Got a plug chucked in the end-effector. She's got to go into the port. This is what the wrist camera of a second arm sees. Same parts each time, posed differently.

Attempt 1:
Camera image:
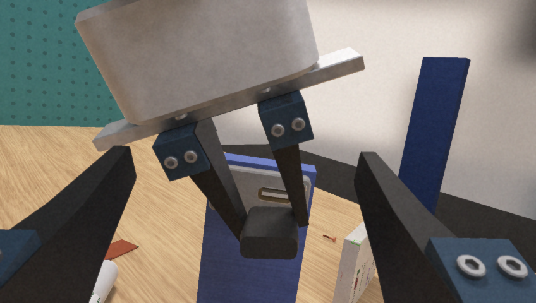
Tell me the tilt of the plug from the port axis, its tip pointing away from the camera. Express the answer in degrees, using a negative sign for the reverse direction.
3

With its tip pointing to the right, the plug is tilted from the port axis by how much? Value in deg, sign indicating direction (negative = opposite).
0

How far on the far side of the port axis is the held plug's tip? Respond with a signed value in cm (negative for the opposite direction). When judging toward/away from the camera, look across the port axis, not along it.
0.19

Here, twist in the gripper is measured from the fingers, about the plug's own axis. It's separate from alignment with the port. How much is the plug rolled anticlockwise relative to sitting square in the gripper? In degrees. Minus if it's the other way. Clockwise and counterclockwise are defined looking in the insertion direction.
-18

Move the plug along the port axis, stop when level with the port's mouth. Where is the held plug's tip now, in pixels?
[274, 198]

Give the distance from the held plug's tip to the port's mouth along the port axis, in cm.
2.41 cm

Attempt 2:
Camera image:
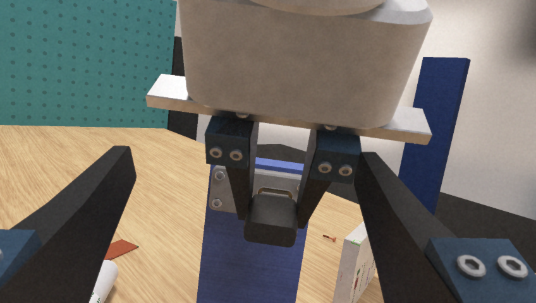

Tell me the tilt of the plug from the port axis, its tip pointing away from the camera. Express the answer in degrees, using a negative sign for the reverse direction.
0

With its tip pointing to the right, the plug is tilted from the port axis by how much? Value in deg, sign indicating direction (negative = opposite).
0

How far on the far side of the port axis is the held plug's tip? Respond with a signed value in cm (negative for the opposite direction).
0.00

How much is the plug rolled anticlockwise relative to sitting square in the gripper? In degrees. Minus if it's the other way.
0

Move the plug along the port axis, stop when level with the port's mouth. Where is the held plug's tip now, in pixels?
[274, 195]

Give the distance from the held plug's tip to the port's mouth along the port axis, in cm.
1.02 cm

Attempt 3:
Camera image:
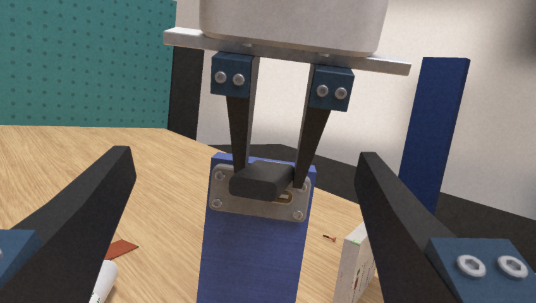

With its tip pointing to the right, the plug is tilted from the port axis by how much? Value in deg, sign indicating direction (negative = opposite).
11

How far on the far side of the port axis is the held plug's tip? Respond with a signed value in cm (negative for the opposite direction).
-1.75

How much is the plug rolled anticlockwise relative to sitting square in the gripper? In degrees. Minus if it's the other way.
3

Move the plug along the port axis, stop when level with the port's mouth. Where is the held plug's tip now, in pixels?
[276, 167]

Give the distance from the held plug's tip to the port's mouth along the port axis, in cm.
0.21 cm

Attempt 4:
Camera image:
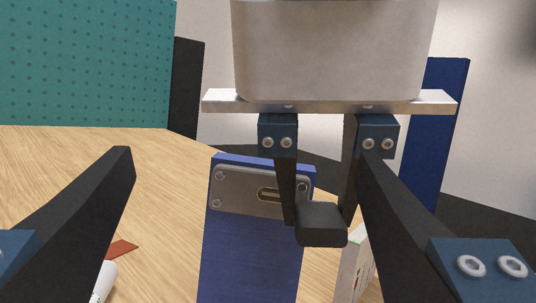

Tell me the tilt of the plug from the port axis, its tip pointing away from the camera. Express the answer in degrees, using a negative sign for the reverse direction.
2

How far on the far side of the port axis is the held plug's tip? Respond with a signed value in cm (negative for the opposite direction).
0.67

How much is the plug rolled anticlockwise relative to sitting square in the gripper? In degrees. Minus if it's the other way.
0

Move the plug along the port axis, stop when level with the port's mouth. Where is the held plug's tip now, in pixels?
[314, 204]

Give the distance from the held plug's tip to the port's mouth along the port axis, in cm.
0.37 cm

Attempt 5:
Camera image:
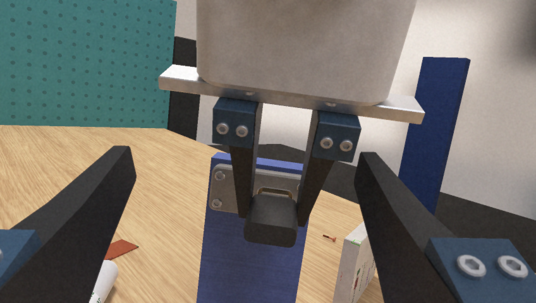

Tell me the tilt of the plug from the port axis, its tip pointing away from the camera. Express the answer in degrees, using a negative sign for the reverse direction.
0

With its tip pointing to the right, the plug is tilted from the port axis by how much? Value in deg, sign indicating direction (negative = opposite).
0

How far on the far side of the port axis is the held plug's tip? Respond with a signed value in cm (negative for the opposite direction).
0.00

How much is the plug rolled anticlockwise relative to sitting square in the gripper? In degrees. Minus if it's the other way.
0

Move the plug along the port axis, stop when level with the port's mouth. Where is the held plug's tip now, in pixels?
[274, 195]

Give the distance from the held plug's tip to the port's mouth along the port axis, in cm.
1.05 cm
